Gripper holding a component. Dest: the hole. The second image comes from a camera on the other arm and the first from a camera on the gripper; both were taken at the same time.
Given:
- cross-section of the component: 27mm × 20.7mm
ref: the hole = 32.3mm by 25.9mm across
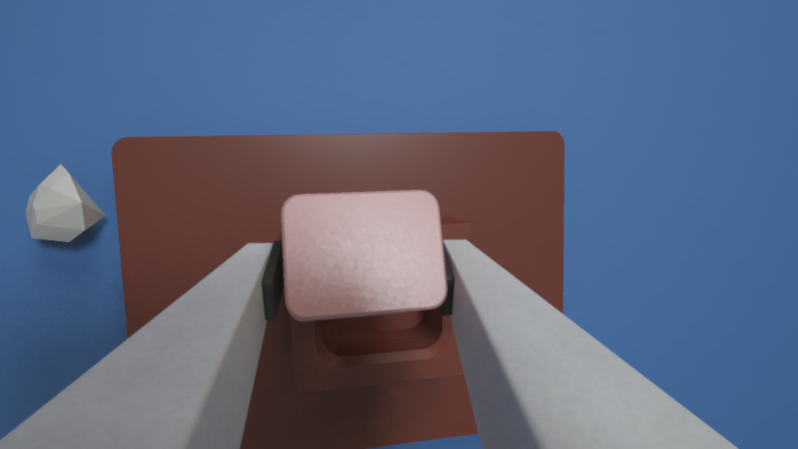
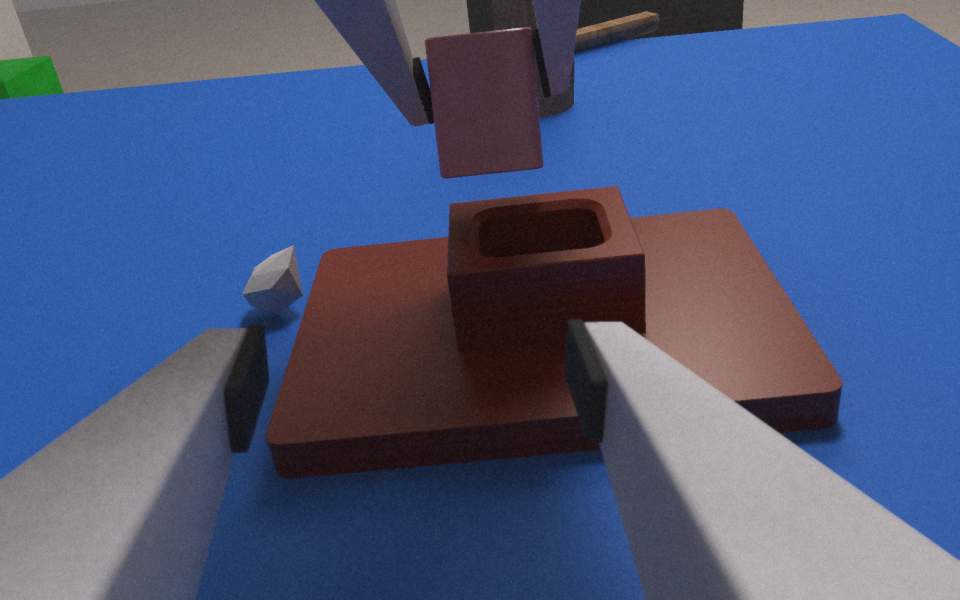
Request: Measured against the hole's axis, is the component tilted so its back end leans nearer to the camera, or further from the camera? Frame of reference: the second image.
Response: further
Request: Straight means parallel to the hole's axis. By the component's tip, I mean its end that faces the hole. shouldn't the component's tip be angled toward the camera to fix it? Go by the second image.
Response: no
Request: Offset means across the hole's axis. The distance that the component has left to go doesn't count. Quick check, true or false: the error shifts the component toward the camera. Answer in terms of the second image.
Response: False
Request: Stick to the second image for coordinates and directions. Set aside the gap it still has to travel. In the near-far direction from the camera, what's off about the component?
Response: It's too far from the camera.
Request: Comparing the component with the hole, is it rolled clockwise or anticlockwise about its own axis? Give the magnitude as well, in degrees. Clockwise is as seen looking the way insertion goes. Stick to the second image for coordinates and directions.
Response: 0 degrees
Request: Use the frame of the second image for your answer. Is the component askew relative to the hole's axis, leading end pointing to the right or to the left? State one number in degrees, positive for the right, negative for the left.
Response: 0
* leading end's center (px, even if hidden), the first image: (346, 272)
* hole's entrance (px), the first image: (384, 307)
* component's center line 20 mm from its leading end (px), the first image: (355, 262)
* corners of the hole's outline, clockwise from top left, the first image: (319, 262), (443, 254), (445, 349), (324, 361)
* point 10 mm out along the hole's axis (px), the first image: (392, 318)
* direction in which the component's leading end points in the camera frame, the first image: [-0.19, 0.19, 0.96]
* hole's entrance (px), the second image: (538, 226)
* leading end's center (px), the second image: (492, 170)
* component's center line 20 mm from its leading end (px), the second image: (484, 93)
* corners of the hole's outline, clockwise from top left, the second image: (477, 211), (593, 199), (607, 242), (478, 255)
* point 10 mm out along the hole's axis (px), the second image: (536, 191)
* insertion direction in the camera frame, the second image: [0.11, 0.85, 0.51]
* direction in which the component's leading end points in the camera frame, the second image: [0.10, 0.97, 0.24]
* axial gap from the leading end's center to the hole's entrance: 12.0 mm
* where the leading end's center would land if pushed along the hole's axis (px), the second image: (496, 210)
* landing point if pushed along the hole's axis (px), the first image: (341, 263)
